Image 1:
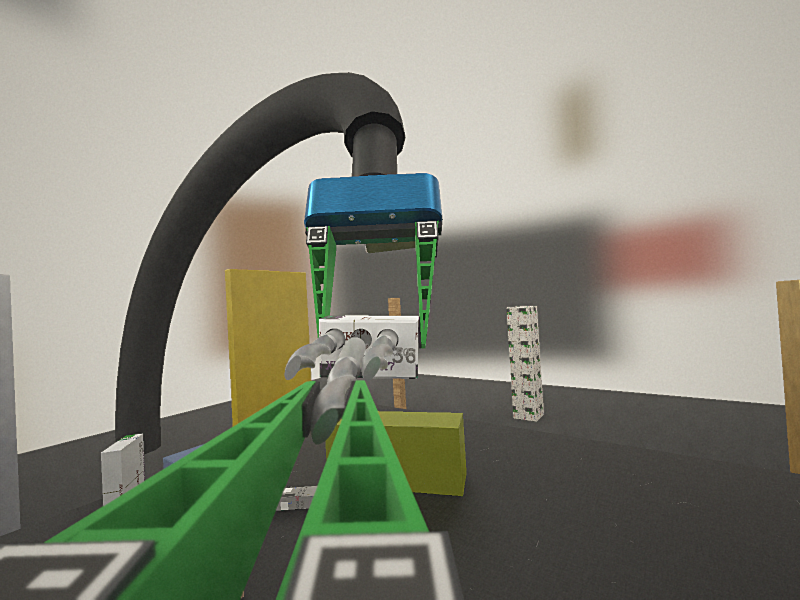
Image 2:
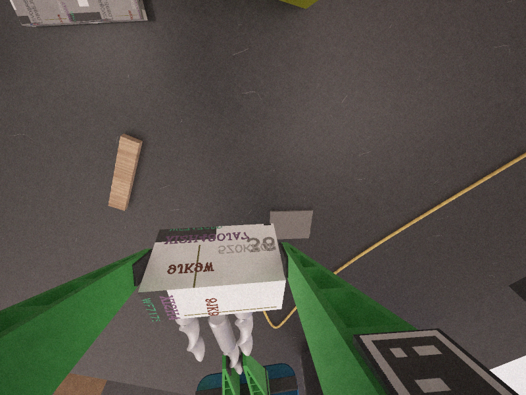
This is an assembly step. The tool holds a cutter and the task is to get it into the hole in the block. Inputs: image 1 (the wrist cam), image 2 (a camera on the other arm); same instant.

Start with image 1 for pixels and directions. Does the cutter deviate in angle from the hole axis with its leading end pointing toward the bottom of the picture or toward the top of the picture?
Up
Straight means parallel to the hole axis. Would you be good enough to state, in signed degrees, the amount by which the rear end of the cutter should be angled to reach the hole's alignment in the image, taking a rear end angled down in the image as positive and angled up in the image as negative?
-2°
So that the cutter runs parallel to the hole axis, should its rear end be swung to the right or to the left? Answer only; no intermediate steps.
Left
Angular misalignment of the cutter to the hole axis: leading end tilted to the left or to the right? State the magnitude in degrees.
Left, 5°
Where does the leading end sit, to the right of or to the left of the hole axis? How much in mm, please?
Right, 1 mm
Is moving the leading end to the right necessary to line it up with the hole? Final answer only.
No
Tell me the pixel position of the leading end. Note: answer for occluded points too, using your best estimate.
[355, 347]
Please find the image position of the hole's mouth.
[361, 339]
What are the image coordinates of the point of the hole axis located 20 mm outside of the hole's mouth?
[355, 344]
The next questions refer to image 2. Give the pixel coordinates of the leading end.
[217, 316]
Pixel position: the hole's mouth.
[211, 294]
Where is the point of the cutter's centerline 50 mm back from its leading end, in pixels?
[228, 345]
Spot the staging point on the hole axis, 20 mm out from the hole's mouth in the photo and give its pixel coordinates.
[215, 312]
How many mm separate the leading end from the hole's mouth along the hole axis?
26 mm
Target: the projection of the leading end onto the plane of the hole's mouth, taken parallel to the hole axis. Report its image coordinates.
[213, 293]
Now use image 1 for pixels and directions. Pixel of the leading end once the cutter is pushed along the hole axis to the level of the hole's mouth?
[362, 339]
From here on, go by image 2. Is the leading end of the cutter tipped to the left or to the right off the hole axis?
Left
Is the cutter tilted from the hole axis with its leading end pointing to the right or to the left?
Left
